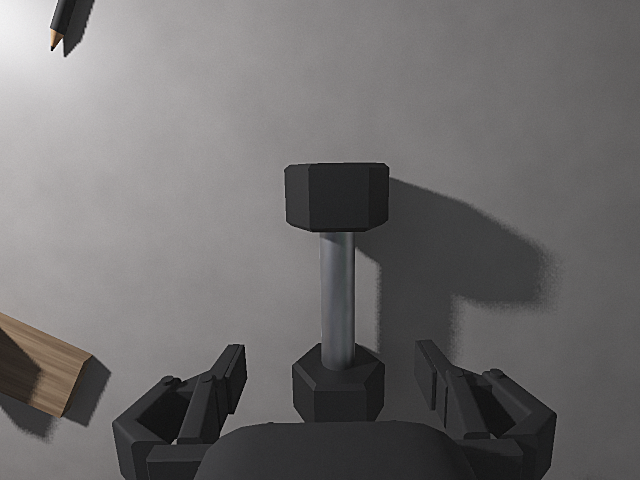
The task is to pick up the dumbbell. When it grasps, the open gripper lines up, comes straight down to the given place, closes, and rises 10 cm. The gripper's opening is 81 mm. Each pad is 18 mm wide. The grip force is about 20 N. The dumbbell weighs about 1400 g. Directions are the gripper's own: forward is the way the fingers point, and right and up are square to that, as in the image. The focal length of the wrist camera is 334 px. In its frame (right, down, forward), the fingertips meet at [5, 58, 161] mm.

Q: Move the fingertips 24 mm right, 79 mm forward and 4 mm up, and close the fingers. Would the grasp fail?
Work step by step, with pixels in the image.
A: Open fingertips: [305, 293] and [419, 290]
Their height above the table: 24 mm
Way in: clear.
The fingers overlap it by 17 mm from their tips.
Width at the pads: 23 mm
Once gripped, the pads press on it head-on.
Weight: about 1400 g
Center of mass: [337, 296], 0 mm horizontally from the middle of where it's gripped
The pads can hold that.
Answer: No.

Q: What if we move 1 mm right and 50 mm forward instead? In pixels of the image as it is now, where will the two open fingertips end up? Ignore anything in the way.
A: [265, 317] and [394, 314]

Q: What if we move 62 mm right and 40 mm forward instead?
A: [364, 322] and [501, 318]

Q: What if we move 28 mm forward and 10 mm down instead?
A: [258, 349] and [401, 346]

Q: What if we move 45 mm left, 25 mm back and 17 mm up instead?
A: [117, 359] and [317, 355]

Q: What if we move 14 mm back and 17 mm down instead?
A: [241, 411] and [421, 408]

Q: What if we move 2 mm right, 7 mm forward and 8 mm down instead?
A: [255, 367] and [414, 364]

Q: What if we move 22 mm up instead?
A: [242, 318] and [415, 314]

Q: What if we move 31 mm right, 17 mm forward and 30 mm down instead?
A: [313, 391] and [461, 388]
